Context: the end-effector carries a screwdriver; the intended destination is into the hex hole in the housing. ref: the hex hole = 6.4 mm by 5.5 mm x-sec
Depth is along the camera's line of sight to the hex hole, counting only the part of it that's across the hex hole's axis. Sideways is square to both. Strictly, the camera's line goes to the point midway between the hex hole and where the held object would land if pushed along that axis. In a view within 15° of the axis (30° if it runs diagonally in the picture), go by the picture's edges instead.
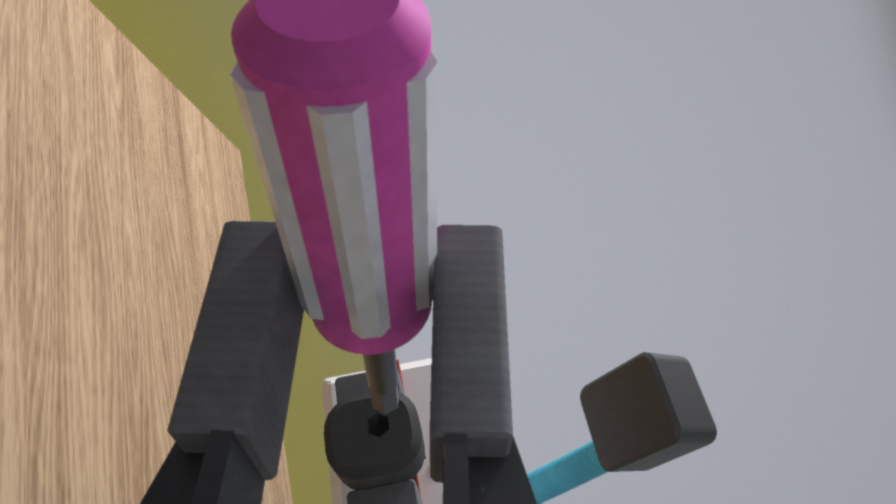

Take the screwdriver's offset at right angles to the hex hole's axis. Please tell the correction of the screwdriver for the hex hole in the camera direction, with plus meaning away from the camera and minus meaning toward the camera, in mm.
+5.2 mm

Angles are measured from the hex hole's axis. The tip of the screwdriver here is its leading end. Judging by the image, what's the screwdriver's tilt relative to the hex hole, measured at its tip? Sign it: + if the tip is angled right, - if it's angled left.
-4.8°

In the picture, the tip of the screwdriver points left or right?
left

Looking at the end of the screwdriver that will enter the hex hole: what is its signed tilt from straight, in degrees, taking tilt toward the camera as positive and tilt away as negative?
3.4°

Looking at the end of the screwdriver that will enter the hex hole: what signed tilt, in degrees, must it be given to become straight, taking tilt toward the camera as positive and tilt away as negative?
-3.4°

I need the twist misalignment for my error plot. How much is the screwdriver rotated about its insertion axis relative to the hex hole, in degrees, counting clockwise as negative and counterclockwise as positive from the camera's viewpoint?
-11.2°

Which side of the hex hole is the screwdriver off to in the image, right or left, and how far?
Right, 3.6 mm

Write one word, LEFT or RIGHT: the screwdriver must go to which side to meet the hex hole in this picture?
LEFT
